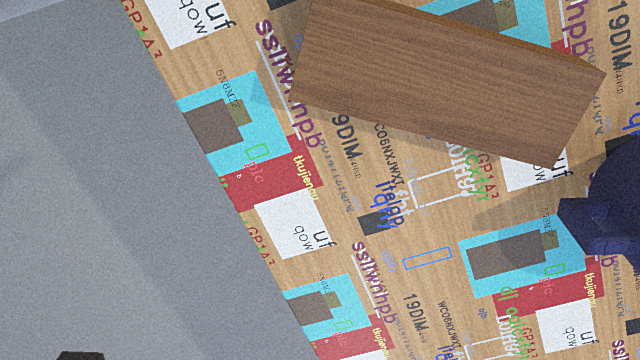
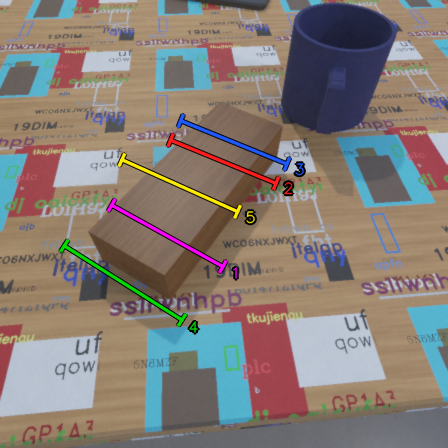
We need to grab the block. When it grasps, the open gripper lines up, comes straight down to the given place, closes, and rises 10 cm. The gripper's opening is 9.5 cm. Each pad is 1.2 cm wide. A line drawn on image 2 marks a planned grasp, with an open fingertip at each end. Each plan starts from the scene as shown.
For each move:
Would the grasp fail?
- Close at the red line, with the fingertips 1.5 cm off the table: No
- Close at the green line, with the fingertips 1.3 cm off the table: Yes
